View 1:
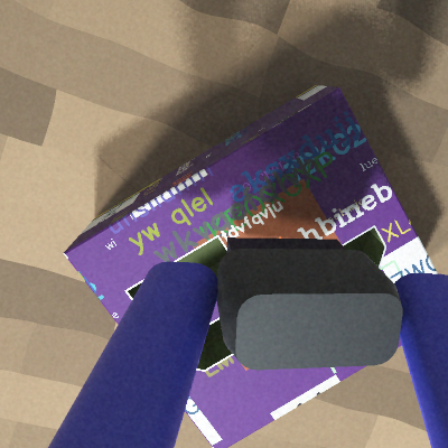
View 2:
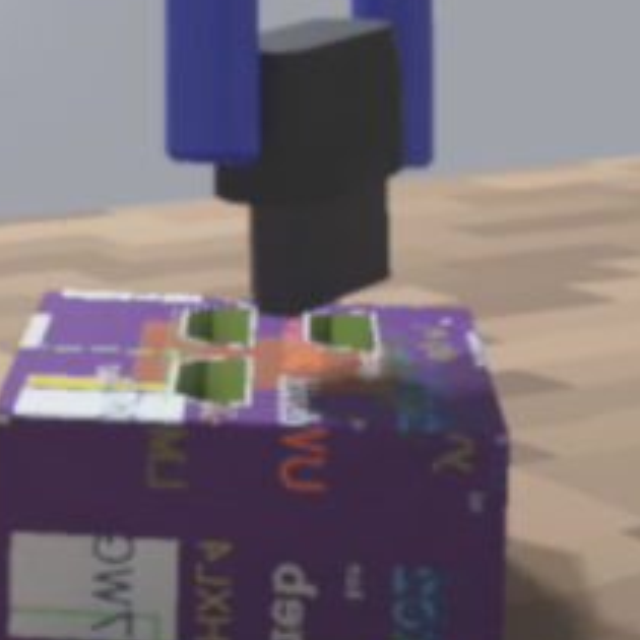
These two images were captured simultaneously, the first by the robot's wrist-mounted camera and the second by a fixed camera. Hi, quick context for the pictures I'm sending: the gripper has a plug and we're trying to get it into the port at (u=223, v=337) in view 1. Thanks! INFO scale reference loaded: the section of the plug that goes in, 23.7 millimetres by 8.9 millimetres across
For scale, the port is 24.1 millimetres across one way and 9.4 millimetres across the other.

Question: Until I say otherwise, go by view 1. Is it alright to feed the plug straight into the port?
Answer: Not yet. Tilt the plug's back end 4° to the left, pivoting on its leading end. Twist it 34° anticlockwise, as seen from its back end. Move the plug 15.2 mm to the left and 21.2 mm further from the camera. Then guide it straight in.
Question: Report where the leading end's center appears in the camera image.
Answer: [281, 257]
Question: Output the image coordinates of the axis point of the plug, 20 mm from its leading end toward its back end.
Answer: [301, 294]
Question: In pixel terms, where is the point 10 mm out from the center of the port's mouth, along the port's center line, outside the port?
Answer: [224, 357]
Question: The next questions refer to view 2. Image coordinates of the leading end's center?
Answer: [314, 295]
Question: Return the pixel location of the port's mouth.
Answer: [218, 324]
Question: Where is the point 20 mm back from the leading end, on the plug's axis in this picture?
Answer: [310, 147]
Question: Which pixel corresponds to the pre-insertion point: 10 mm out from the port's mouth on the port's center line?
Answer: [220, 255]
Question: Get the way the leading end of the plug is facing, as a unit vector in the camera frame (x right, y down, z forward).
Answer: [0.04, 0.99, 0.14]
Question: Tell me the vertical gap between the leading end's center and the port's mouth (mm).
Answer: 9.7
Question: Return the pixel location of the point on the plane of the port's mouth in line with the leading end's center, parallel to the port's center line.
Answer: [312, 366]
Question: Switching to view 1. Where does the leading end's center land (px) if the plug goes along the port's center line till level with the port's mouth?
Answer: [277, 244]
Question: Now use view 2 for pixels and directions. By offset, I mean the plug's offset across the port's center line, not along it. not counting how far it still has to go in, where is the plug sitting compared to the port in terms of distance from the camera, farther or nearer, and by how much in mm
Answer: nearer, 22.6 mm
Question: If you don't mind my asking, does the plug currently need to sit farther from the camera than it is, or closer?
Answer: farther
